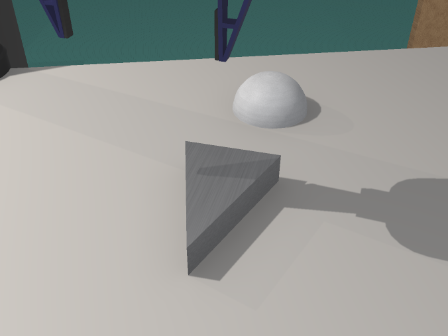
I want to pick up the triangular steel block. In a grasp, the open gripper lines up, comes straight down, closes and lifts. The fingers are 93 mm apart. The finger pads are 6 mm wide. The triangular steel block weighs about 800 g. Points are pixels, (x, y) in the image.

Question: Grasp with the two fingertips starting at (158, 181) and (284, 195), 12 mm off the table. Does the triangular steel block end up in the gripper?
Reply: Yes.
